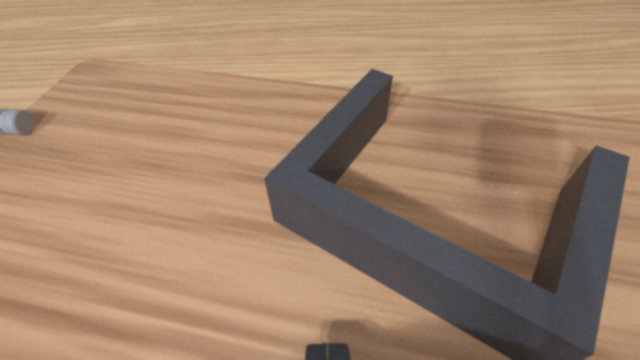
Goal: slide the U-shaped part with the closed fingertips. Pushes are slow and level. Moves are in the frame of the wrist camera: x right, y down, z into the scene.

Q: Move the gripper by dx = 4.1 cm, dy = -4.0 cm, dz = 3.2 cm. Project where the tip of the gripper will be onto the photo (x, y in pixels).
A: (413, 230)

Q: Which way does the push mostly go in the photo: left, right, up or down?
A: up

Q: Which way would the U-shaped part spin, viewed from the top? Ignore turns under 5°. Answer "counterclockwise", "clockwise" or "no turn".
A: no turn

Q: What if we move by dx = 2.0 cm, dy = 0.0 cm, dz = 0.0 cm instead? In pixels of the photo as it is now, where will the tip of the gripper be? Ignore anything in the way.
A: (381, 348)

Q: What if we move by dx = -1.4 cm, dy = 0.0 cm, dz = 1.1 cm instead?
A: (293, 335)

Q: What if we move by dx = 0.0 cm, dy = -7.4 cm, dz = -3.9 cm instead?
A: (330, 139)

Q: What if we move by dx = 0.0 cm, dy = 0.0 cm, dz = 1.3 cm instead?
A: (326, 333)
